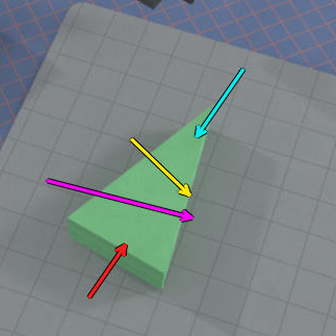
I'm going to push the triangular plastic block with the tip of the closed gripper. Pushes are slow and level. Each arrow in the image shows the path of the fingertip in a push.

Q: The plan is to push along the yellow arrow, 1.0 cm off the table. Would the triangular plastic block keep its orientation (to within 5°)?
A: No.
